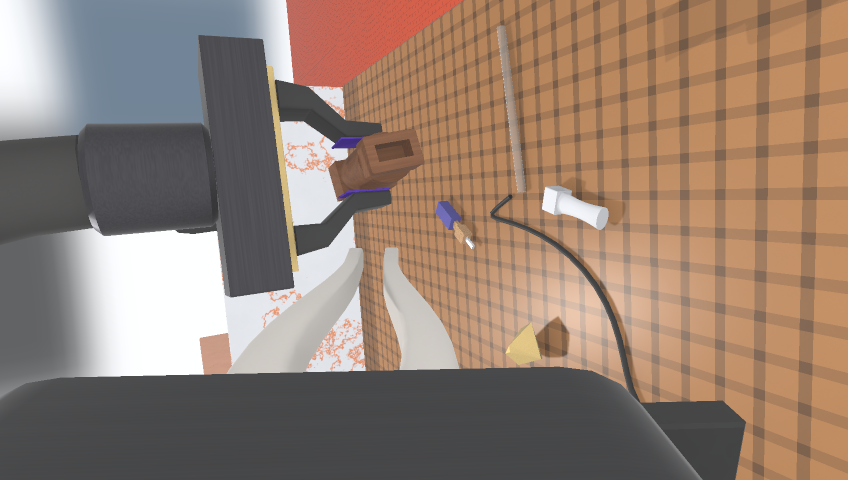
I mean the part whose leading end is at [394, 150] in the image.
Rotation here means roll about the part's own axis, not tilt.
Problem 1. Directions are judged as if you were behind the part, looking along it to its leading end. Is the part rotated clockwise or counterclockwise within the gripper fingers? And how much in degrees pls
8° clockwise

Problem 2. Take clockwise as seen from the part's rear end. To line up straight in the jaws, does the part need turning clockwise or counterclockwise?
counterclockwise

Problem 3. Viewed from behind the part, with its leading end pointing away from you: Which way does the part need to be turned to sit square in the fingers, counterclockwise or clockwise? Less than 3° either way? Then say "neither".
counterclockwise

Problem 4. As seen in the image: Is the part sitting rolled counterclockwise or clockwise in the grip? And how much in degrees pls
8° counterclockwise
